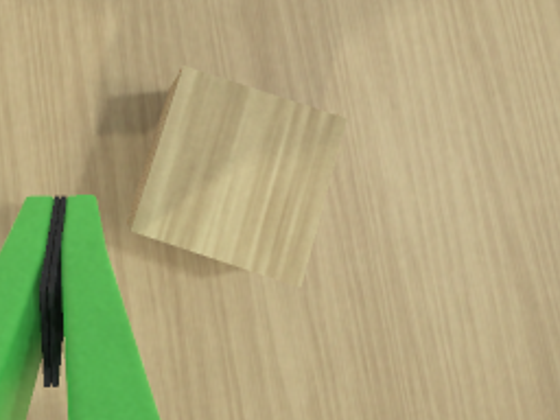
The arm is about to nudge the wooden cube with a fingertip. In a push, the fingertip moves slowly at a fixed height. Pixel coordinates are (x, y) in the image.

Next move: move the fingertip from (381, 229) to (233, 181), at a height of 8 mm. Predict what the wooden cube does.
It slides along with almost no turn.

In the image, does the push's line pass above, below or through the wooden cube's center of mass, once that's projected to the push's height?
Through it

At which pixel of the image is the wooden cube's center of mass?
(225, 175)
